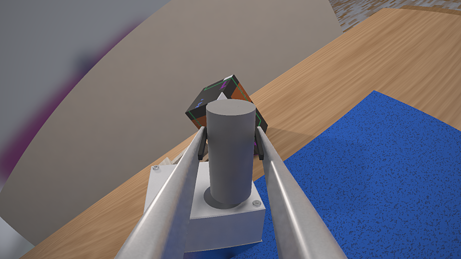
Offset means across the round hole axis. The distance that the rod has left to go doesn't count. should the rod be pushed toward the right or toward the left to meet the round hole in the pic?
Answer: toward the left

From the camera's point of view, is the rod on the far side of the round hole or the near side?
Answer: The near side

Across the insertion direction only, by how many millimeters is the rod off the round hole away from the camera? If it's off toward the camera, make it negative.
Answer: -3.5 mm

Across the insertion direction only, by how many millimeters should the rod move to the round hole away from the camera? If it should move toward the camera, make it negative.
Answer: +3.5 mm
